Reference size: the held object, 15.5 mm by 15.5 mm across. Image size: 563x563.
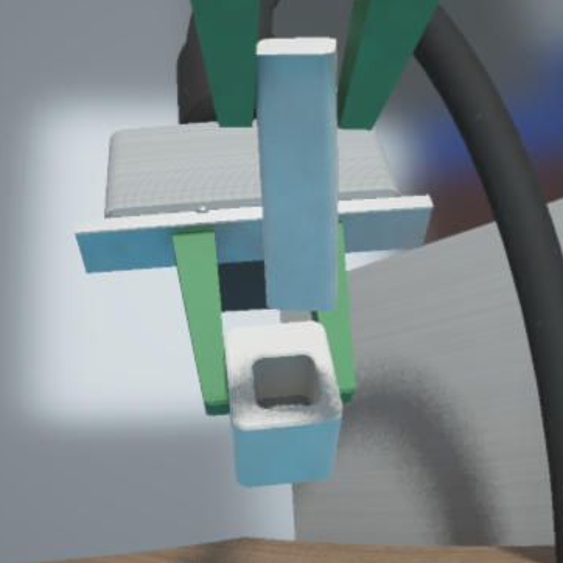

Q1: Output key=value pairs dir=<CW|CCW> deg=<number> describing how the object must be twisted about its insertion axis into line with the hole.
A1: dir=CCW deg=13.8

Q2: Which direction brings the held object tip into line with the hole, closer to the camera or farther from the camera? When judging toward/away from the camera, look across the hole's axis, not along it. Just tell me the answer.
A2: Closer

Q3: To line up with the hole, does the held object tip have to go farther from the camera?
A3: No

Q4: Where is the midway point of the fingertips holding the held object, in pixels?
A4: (294, 115)

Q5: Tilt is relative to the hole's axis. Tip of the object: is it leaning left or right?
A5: Right.

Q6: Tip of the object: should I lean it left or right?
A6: Left.

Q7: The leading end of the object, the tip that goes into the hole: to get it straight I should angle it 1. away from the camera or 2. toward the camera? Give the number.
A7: 1

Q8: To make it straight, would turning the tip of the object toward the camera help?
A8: No

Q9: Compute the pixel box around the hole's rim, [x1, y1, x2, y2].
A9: [250, 351, 323, 409]

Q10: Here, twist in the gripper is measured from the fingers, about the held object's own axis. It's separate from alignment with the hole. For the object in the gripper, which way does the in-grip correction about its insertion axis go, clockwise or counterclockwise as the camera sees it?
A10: counterclockwise

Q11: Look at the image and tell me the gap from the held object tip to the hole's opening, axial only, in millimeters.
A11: 28

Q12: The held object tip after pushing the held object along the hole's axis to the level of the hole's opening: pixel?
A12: (298, 368)

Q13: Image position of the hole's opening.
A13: (286, 379)

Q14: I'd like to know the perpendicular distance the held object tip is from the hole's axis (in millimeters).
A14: 5
